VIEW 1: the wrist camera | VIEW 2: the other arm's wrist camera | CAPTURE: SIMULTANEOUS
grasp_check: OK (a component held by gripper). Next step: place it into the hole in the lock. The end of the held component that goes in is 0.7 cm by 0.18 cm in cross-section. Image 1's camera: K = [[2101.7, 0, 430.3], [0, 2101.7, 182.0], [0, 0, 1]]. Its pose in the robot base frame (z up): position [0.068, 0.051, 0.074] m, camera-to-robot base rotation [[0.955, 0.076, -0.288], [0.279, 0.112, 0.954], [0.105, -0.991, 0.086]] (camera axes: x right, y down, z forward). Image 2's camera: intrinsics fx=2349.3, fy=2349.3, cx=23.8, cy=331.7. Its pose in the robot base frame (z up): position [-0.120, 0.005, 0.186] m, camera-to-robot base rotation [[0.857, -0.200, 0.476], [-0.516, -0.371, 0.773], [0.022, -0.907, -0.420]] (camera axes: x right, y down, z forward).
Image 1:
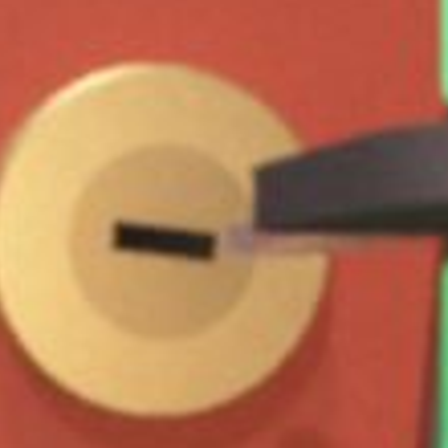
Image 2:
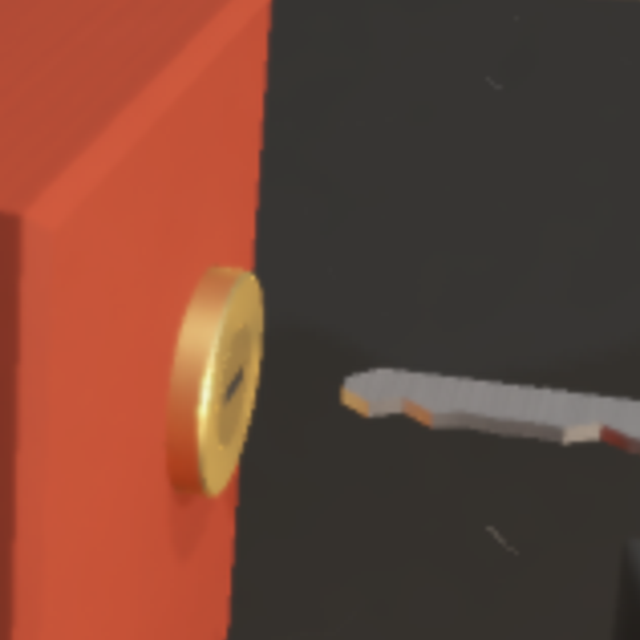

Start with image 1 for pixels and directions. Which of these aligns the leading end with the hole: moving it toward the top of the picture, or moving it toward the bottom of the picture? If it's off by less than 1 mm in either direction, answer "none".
none

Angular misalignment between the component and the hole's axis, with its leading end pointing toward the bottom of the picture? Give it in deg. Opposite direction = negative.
2

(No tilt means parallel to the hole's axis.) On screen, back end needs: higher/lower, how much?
Lower, 2°

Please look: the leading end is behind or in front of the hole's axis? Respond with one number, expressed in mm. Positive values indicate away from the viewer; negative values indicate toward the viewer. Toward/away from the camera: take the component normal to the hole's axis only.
2.9

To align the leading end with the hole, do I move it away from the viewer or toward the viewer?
toward
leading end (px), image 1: (259, 242)
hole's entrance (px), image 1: (164, 241)
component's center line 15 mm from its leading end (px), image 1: (345, 227)
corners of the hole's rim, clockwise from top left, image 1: (113, 219), (218, 232), (215, 263), (109, 250)
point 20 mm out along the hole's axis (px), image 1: (260, 237)
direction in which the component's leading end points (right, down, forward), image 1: [-0.39, 0.08, 0.92]
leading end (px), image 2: (345, 389)
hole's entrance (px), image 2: (234, 385)
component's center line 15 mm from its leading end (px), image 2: (492, 409)
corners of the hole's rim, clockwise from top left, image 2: (243, 362), (242, 379), (224, 408), (225, 390)
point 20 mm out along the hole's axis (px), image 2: (428, 418)
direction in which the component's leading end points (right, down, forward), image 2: [-0.94, -0.12, 0.32]
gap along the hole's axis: 10.9 mm
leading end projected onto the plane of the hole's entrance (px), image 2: (241, 372)
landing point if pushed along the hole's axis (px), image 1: (207, 244)

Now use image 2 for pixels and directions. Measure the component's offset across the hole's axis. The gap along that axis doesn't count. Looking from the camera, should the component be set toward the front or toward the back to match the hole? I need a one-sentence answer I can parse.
It should be set toward the front.

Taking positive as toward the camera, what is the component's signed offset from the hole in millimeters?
-2.6 mm

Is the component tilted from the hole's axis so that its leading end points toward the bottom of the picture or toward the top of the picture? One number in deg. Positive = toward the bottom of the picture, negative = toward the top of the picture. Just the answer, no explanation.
2
